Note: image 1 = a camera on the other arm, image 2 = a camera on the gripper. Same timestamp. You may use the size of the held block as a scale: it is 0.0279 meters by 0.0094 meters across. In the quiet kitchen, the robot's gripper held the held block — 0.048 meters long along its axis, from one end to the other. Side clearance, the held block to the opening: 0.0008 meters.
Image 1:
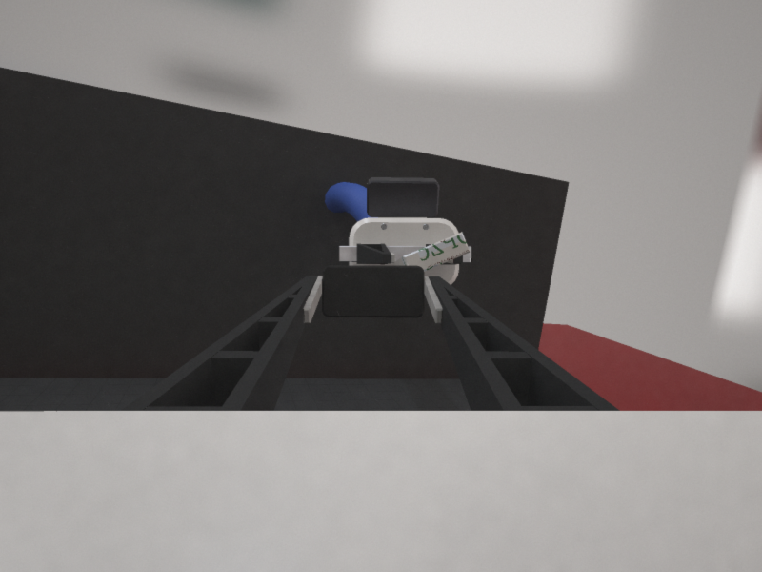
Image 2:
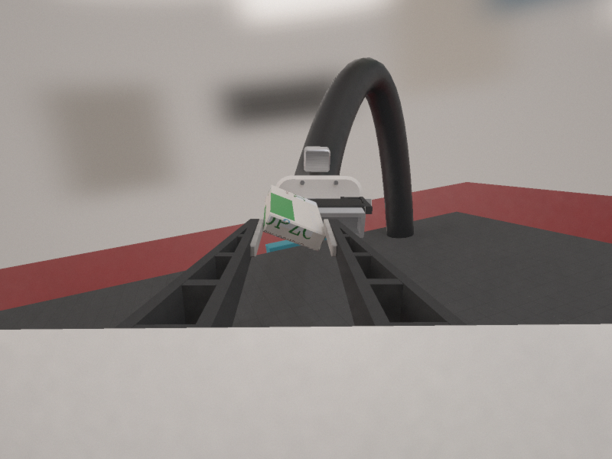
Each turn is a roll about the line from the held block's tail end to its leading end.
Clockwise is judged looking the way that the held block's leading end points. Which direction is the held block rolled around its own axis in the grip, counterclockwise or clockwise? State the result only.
clockwise

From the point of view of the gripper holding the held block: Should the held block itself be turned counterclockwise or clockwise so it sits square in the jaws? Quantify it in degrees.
counterclockwise, 23 deg

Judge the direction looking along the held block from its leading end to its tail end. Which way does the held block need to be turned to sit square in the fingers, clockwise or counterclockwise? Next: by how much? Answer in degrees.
clockwise, 23 deg
